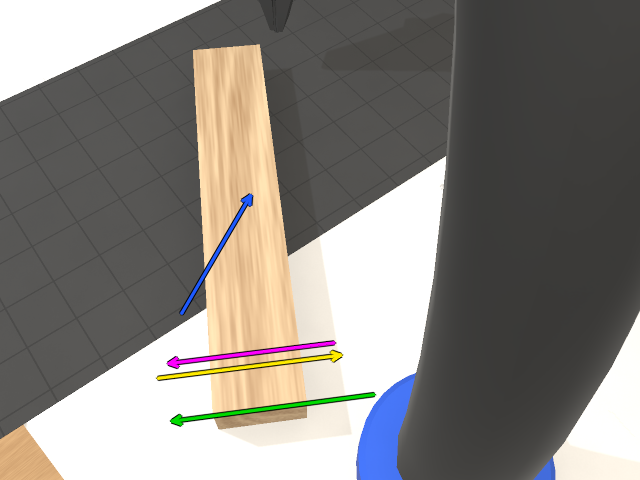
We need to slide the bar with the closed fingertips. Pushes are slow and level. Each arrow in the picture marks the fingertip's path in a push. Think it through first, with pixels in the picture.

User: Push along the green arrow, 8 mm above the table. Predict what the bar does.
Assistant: Center of mass: (242, 209)
Path: (373, 394) to (172, 421)
Looking along the push, its line passes 117 mm left of the center of mass.
Pushing on the left turns it clockwise.
Answer: It slides, and turns clockwise by about 25° (seen from above).
